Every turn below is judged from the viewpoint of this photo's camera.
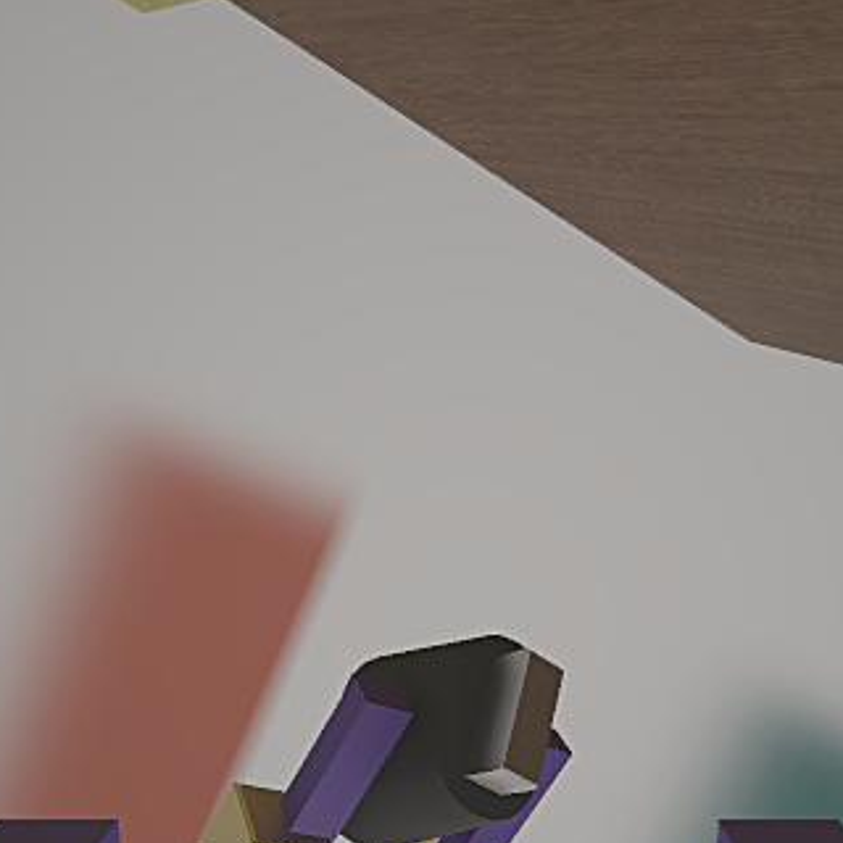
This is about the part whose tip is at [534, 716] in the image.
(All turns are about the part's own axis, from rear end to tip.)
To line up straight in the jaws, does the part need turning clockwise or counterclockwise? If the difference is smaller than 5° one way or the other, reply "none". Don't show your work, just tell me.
counterclockwise

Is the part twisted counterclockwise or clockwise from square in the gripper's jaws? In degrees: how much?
clockwise, 12.7°
